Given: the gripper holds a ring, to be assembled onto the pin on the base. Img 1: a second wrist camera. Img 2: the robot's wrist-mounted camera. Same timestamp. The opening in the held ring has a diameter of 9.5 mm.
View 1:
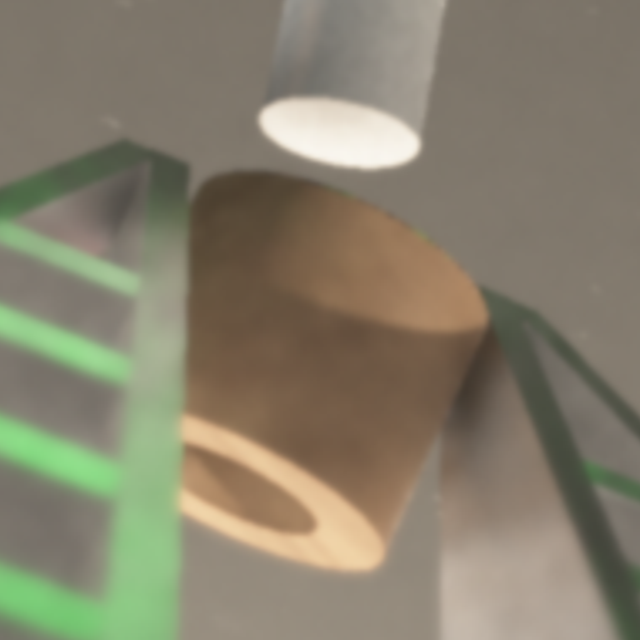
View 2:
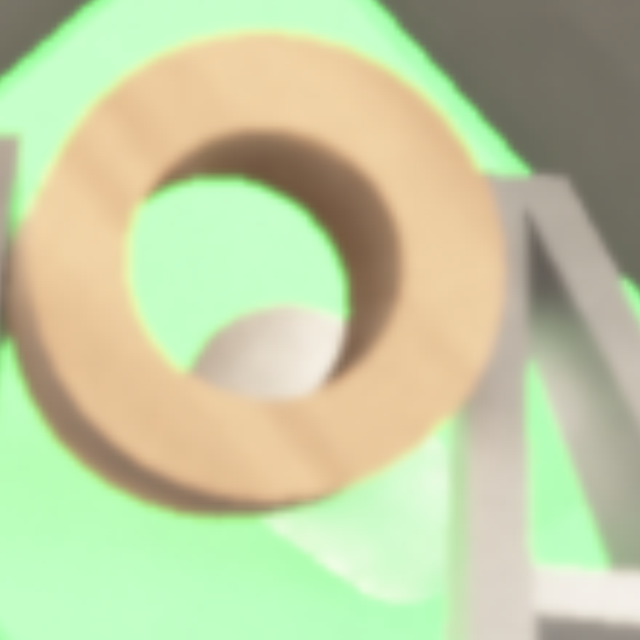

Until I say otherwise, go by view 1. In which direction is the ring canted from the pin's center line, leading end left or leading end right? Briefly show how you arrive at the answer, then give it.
Leading end at [341, 257]
10 mm back along its center line: [260, 425]
If it were straight, that would be at [305, 443]
The difference has a component of 48.3 px left
At about 20.09 px/mm, that's 48.3 / 20.09 = 2.4 mm
Its tail end leans asin(2.4 / 10) = 14° that way, so its leading end points right
=> right
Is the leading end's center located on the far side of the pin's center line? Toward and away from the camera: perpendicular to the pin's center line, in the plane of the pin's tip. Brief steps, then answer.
Leading end at [341, 257], pin at [339, 133]
Gap along the axis ≈ 5.3 mm
Pushed straight on, it lands at [359, 163]
Its miss has a component of 25.3 px to the far side
Scale that way ≈ 7.25 px/mm
Offset = 25.3 / 7.25 = 3.5 mm
=> yes
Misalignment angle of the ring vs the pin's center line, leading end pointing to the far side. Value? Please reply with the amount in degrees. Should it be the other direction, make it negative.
3
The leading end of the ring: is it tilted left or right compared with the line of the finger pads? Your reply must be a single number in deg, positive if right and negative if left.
7
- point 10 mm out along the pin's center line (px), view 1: [303, 317]
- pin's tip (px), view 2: [282, 406]
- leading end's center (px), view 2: [219, 305]
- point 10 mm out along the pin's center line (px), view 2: [252, 376]
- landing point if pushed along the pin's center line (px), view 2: [236, 323]
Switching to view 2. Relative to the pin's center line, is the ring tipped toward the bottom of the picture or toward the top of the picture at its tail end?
down
